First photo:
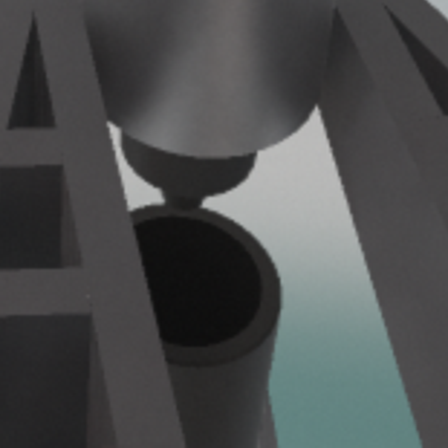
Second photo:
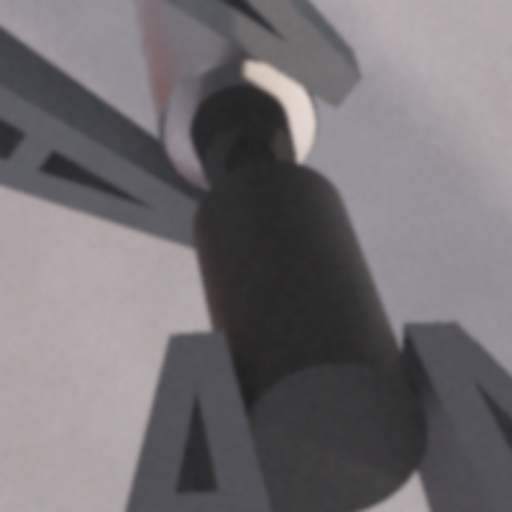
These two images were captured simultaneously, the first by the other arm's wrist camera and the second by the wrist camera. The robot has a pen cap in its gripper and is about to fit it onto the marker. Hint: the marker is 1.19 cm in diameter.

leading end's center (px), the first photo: (183, 279)
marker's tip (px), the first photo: (182, 192)
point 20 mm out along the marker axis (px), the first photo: (166, 352)
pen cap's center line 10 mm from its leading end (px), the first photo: (173, 356)
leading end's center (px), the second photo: (269, 226)
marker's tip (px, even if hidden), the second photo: (258, 189)
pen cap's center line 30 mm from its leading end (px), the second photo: (322, 408)
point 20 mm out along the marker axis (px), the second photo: (288, 289)
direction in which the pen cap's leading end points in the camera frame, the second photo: [-0.06, -0.40, 0.92]
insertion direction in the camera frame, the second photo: [-0.06, -0.39, 0.92]
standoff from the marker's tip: 9.5 mm
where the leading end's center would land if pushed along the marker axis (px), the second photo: (255, 181)
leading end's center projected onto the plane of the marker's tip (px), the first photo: (191, 200)
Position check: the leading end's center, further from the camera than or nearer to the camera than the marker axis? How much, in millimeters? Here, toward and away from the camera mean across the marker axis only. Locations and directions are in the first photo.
nearer, 0.6 mm
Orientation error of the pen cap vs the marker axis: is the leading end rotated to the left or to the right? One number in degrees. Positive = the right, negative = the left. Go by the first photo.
+1
